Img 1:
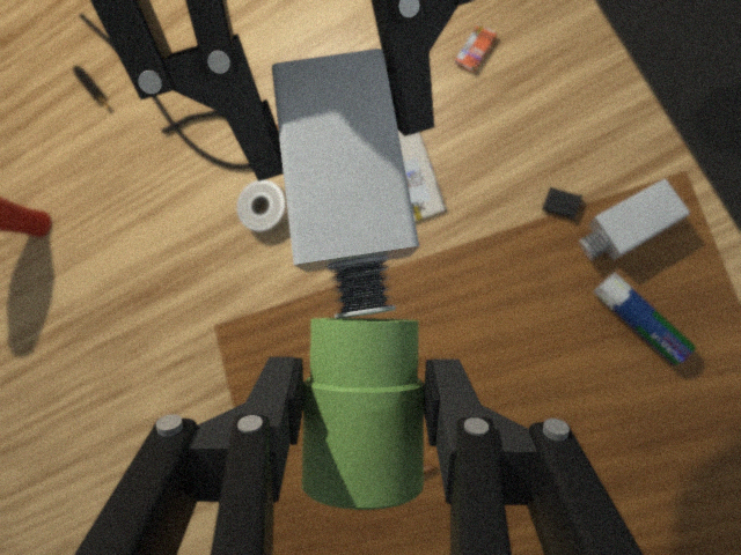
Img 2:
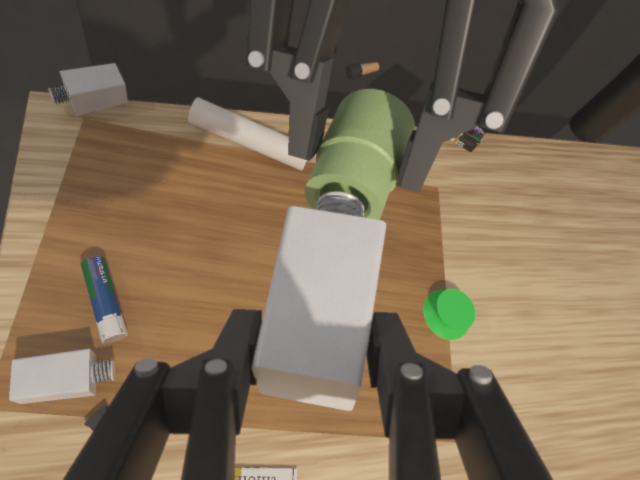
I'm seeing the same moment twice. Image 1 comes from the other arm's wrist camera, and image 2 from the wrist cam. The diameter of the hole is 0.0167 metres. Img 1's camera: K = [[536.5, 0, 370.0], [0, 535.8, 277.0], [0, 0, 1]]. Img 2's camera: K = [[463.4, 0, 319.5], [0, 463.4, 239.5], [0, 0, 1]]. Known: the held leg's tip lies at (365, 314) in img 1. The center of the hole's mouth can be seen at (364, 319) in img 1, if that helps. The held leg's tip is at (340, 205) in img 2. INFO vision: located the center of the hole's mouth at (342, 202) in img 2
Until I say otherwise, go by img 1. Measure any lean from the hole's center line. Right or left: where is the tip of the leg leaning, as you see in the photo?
right
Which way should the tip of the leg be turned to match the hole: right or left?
Left
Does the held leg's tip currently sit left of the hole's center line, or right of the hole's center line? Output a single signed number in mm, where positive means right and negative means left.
+0.2
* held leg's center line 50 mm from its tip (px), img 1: (336, 118)
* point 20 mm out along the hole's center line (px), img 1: (366, 239)
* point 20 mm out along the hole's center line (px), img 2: (322, 251)
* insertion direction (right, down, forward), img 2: [0.33, -0.79, 0.52]
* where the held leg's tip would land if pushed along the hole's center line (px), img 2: (341, 203)
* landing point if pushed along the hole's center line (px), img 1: (365, 319)
